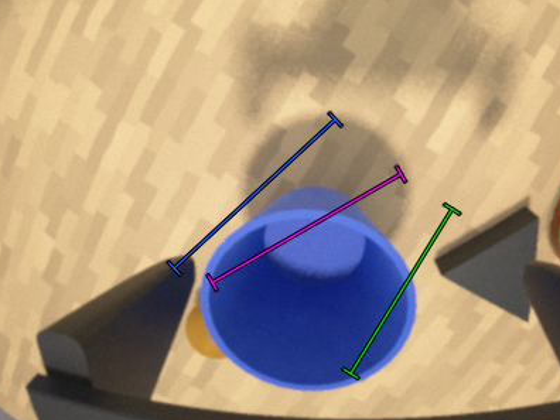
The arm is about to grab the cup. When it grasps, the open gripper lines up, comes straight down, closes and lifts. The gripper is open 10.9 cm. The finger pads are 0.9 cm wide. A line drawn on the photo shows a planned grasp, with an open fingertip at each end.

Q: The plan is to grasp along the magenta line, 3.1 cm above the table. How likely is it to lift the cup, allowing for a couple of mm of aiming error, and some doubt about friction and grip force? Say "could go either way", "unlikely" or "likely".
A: likely
